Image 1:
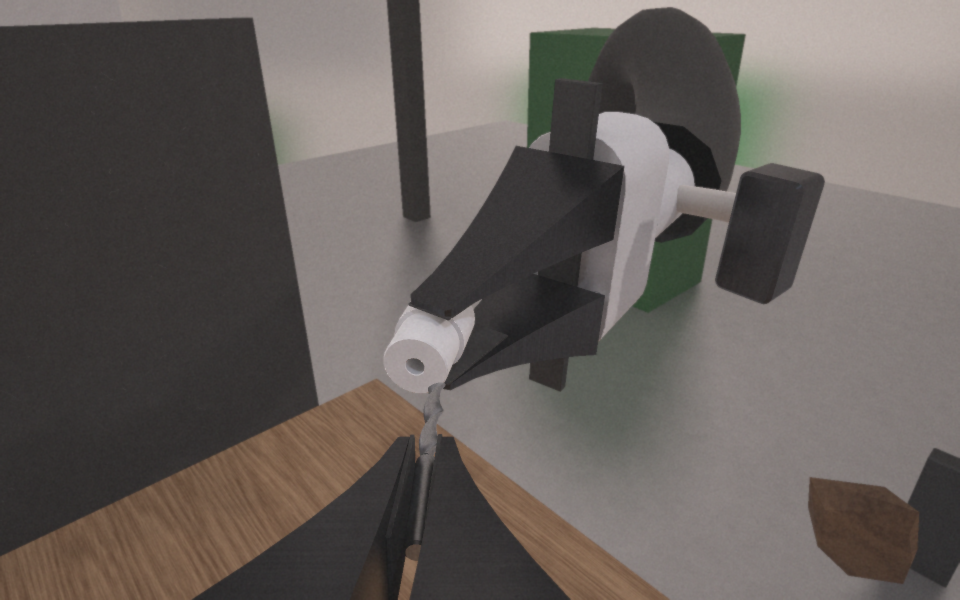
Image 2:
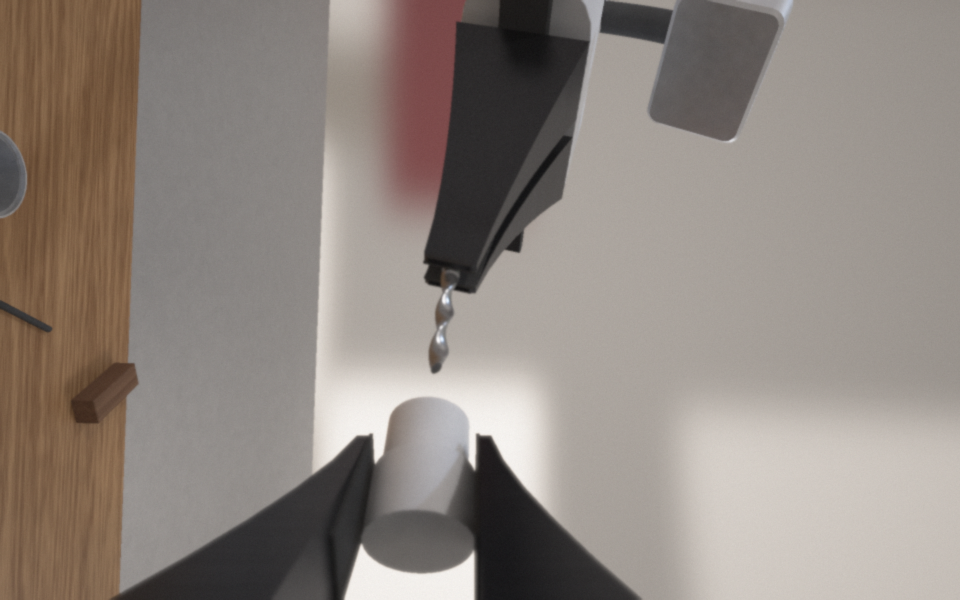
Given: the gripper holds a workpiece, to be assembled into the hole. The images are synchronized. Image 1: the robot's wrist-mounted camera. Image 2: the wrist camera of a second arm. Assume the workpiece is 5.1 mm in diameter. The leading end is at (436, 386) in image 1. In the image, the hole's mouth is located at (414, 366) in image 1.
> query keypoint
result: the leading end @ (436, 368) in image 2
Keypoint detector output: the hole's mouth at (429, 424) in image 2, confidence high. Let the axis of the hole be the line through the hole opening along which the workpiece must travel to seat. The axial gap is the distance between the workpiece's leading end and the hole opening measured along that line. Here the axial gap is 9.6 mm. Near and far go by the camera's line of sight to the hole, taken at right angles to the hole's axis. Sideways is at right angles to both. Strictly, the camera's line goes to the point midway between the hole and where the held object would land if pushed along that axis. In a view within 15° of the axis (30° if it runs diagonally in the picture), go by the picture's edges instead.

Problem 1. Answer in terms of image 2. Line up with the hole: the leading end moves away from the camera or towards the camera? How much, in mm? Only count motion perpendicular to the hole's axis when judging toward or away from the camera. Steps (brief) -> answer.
Image 2: leading end at (436, 368), hole at (429, 424)
Image 1: leading end at (436, 386), hole at (414, 366)
Let g be the gap along the axis, d the offset away from image 2's camera, and s the offset to the right in image 2
s ≈ 0.5 mm
In image 2 it looks 13.3 mm out along the axis: 0.75 g - 0.67 d = 13.3
In image 1 it looks 2.1 mm out along the axis: 0.62 g + 0.39 d - 0.68 s = 2.1
Solving: g = 9.6 mm, d = -9.1 mm
=> away, 9.1 mm

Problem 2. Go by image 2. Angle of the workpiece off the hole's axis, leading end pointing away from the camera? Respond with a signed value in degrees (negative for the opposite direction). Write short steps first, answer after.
Leading end at (436, 368)
30 mm back along its center line: (449, 280)
If it were straight, that would be at (442, 295)
The difference has a component of 17.8 px towards the camera
At about 2.92 px/mm, that's 17.8 / 2.92 = 6.1 mm
Its back end leans asin(6.1 / 30) = 12° that way, so its leading end points away from the camera
=> 12

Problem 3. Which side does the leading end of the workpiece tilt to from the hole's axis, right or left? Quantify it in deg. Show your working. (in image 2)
Leading end at (436, 368)
30 mm back along its center line: (449, 280)
If it were straight, that would be at (442, 295)
The difference has a component of 5.7 px right
At about 3.58 px/mm, that's 5.7 / 3.58 = 1.6 mm
Its back end leans asin(1.6 / 30) = 3° that way, so its leading end points left
=> left, 3°
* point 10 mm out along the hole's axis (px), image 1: (404, 387)
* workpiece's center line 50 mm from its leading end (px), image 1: (419, 527)
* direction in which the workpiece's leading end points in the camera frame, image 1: [0.00, -0.41, 0.91]
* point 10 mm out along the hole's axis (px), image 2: (432, 393)
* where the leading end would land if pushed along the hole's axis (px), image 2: (433, 397)
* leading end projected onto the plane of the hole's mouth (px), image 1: (445, 366)
